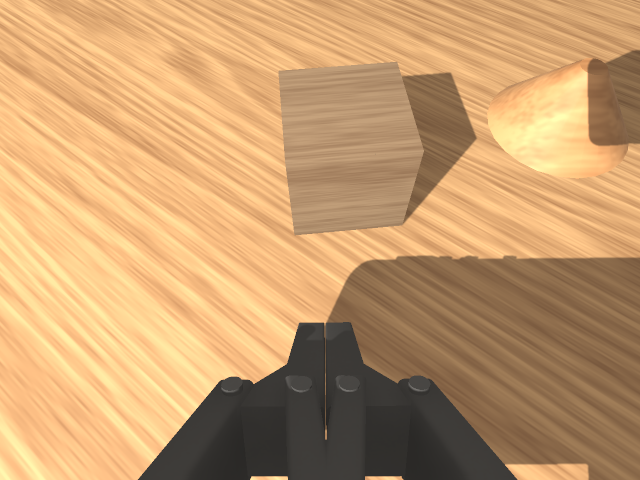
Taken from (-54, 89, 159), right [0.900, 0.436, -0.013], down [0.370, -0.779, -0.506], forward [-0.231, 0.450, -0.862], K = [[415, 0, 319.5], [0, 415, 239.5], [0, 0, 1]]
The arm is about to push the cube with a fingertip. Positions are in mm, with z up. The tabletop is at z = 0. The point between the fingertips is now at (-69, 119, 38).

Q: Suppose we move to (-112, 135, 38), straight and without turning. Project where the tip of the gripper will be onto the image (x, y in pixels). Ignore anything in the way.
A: (228, 252)

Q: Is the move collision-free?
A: Yes.

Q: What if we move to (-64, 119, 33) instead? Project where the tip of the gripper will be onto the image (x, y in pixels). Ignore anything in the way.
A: (339, 364)

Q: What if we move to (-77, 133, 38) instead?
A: (320, 301)

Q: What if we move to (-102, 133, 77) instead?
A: (224, 197)
